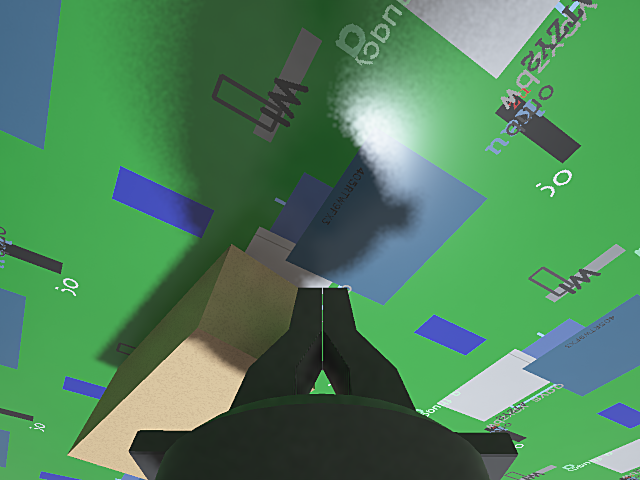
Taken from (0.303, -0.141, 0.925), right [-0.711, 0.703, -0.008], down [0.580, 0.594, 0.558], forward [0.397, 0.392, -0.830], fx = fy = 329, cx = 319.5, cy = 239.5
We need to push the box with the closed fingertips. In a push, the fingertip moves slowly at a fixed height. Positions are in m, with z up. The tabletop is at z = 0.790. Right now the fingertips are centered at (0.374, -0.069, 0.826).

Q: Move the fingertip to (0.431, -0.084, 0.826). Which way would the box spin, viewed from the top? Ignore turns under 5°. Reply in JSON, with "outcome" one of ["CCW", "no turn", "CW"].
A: {"outcome": "CCW"}

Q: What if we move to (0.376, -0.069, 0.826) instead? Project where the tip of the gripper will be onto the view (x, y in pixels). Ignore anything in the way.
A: (318, 310)
